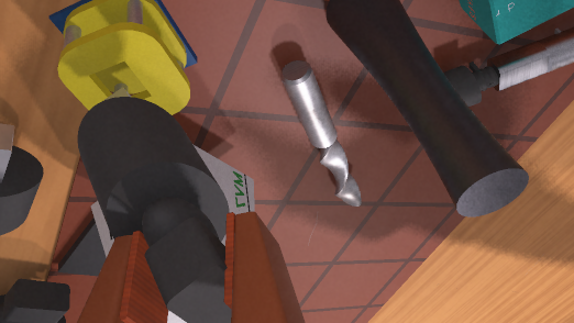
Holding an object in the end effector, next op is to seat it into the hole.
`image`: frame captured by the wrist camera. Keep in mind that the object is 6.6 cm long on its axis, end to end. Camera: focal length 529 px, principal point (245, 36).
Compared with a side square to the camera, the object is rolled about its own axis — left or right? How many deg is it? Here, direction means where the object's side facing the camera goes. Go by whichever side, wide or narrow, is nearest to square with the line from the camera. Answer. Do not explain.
Left, 11 degrees
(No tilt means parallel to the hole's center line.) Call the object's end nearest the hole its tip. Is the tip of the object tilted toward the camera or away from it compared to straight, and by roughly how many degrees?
Away from the camera, 9°
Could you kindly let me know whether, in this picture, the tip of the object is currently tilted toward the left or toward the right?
The tip is tilted toward the left.
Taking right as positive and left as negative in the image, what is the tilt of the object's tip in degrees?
-18°
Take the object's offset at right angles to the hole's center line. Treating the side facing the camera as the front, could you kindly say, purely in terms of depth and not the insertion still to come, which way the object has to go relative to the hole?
Toward the back
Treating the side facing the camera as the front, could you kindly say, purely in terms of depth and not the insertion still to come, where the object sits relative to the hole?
In front of it
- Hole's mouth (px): (121, 86)
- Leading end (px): (120, 114)
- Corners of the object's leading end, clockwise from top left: (88, 110), (122, 87), (149, 118), (118, 140)
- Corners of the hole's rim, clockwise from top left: (88, 75), (124, 61), (151, 95), (118, 109)
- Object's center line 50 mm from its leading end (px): (187, 245)
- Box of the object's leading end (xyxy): [88, 87, 149, 140]
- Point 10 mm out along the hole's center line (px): (120, 109)
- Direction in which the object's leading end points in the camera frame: [-0.48, -0.50, 0.72]
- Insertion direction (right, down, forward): [-0.16, -0.64, 0.75]
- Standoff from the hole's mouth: 14 mm
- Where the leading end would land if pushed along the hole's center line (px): (120, 82)
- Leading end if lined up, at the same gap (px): (120, 118)
